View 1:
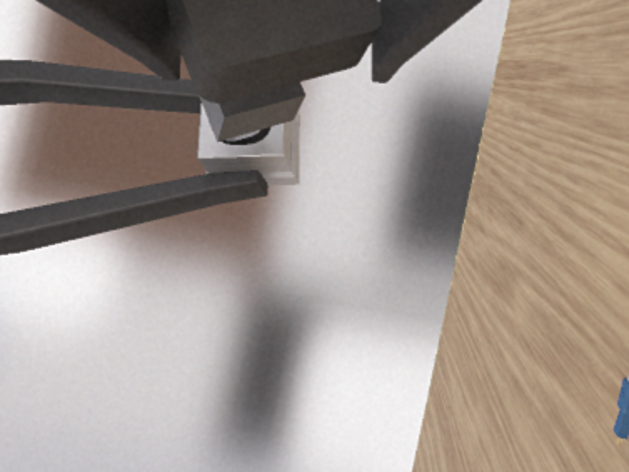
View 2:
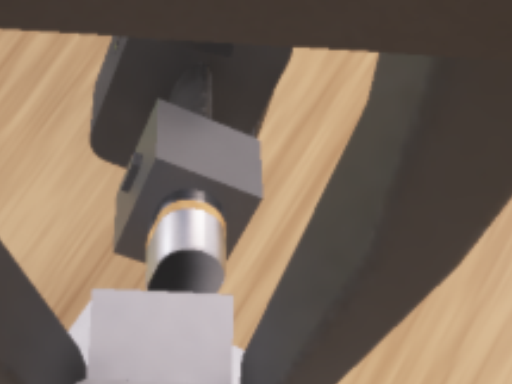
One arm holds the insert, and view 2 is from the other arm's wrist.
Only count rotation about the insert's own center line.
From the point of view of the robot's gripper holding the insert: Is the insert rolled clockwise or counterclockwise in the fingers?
Counterclockwise
